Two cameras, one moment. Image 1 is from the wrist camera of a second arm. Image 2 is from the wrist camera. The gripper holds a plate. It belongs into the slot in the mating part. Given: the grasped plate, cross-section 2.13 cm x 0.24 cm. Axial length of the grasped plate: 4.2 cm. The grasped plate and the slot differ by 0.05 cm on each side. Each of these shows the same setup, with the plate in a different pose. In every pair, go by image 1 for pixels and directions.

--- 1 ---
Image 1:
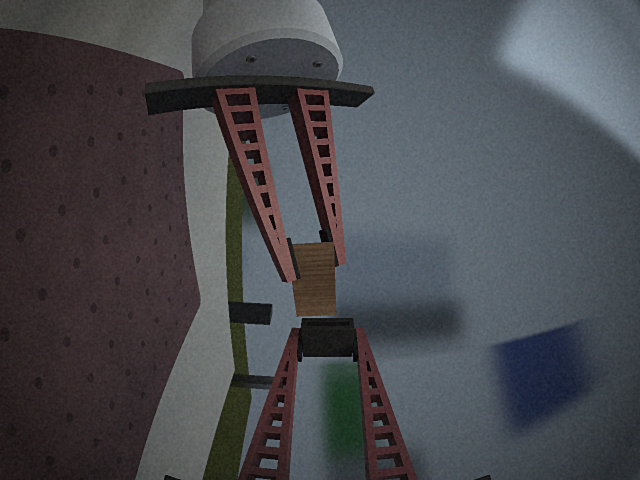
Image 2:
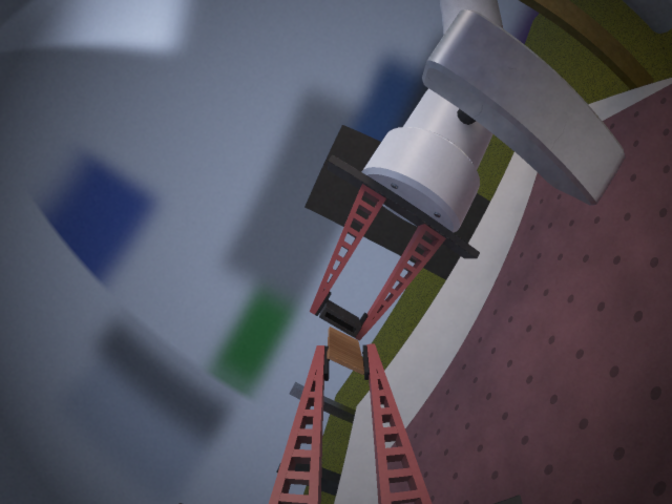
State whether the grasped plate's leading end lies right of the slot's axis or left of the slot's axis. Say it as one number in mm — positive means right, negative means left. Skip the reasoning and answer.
-5.8
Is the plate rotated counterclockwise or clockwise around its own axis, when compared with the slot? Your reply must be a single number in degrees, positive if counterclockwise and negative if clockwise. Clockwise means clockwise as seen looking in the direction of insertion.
+2
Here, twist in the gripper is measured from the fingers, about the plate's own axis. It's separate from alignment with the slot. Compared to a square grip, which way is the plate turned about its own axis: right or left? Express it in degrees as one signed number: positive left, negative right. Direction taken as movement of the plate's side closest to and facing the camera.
+31
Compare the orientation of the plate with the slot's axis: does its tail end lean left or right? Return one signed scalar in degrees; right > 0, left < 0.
-2
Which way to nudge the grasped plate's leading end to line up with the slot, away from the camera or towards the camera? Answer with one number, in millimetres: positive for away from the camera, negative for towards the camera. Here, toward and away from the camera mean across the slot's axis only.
-6.2
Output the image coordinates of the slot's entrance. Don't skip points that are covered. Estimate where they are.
(327, 323)
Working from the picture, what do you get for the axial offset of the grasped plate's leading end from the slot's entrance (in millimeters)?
0.6 mm

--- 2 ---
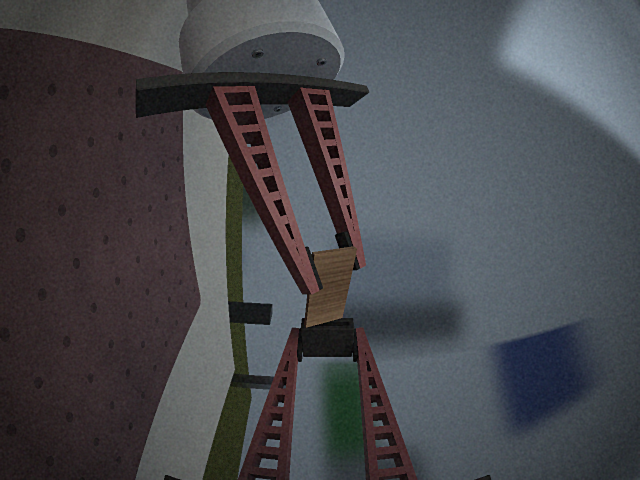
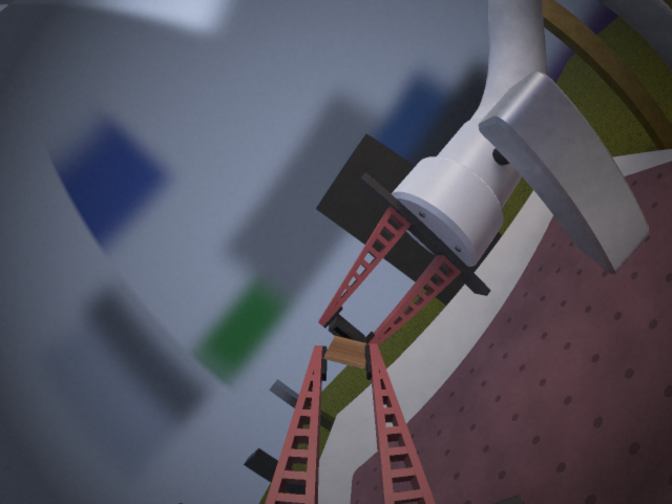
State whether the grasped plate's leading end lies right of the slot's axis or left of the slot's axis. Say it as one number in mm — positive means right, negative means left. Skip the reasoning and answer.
-2.0
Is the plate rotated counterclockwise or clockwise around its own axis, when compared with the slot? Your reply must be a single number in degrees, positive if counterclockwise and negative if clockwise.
+28
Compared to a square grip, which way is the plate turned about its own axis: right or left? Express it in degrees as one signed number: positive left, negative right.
+15
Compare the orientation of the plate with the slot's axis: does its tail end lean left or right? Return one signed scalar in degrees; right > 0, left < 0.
+7
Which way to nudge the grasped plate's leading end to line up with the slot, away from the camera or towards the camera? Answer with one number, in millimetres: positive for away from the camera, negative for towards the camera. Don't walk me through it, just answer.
0.0
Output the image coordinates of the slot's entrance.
(327, 323)
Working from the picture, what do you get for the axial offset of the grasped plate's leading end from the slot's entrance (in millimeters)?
1.4 mm

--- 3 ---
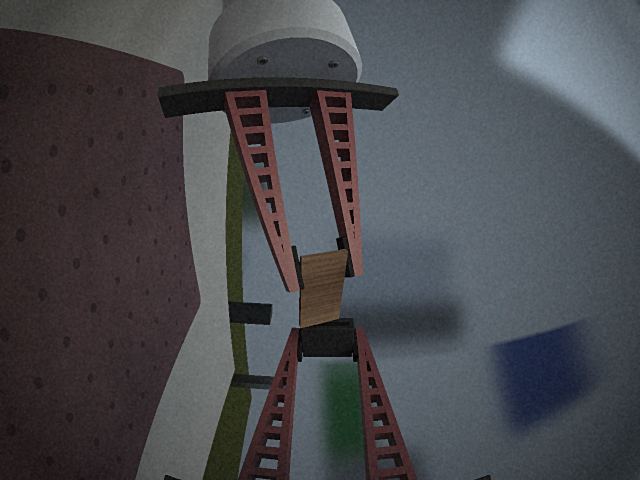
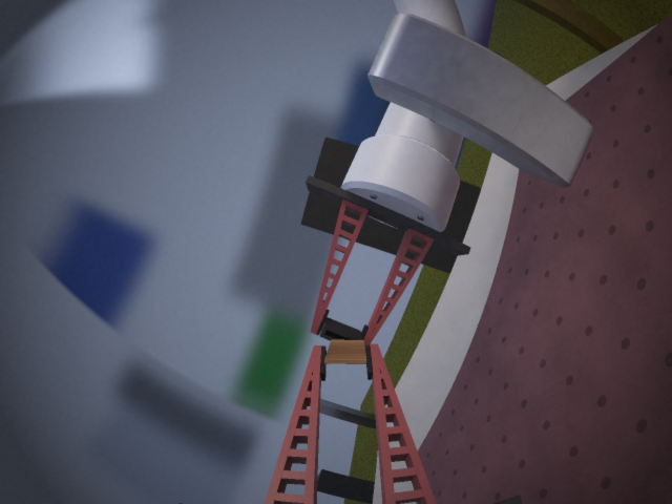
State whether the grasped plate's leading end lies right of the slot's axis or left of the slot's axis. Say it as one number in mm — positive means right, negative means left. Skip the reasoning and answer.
-4.3
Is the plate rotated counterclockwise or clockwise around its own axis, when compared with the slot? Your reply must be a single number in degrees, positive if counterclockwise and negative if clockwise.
+23
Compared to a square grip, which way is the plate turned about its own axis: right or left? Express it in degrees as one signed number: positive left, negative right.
+1
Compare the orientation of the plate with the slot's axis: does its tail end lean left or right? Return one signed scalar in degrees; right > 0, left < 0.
+4
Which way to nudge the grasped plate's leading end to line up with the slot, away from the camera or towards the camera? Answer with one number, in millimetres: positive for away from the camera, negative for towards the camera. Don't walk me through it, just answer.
-0.2
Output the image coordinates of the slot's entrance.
(327, 323)
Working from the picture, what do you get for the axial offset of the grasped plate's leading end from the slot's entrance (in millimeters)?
0.7 mm

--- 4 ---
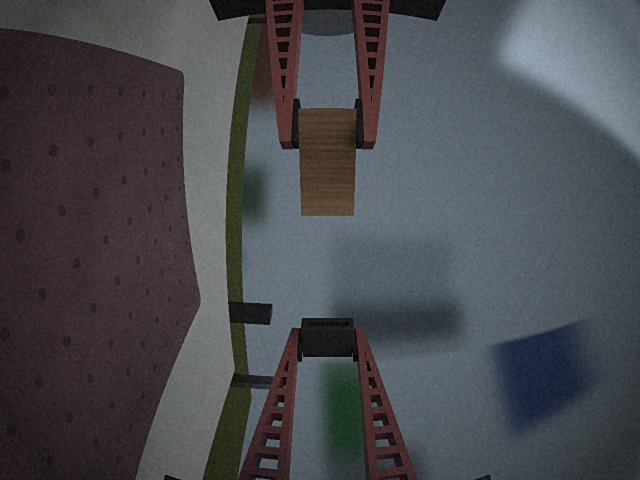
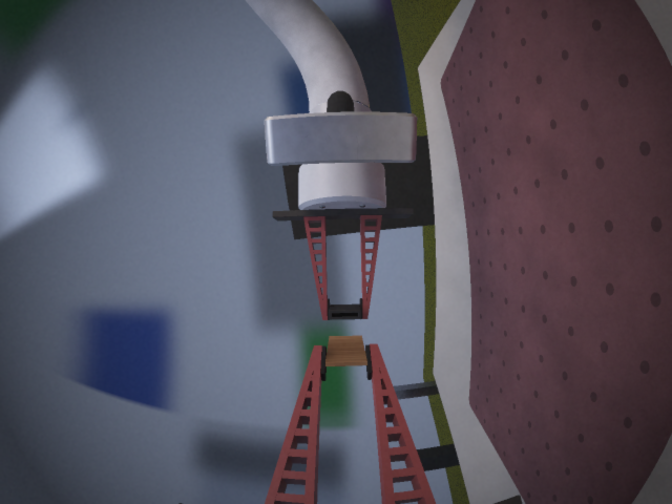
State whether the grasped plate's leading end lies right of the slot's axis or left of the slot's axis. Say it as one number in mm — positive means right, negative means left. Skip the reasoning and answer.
0.0
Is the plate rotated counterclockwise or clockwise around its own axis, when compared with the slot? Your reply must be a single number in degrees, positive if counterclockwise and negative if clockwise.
0
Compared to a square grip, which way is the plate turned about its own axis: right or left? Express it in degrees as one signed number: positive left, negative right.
0
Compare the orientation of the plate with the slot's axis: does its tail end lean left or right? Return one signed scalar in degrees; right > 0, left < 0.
0
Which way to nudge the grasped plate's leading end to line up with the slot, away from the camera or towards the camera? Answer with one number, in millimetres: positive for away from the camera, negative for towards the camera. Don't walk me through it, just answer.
0.0
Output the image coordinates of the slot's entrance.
(327, 323)
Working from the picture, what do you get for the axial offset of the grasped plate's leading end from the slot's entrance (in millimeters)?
59.5 mm
